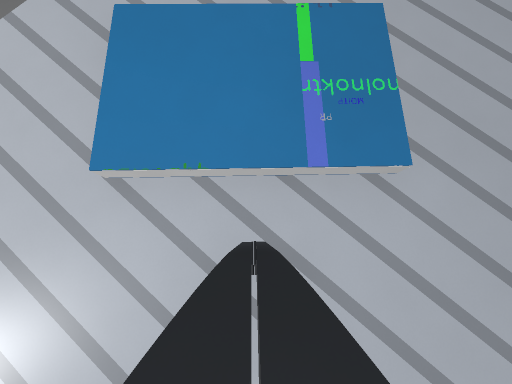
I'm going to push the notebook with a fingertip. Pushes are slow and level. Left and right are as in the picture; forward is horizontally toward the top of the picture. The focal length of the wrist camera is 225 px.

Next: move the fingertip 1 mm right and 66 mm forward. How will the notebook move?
It slides along with almost no turn.
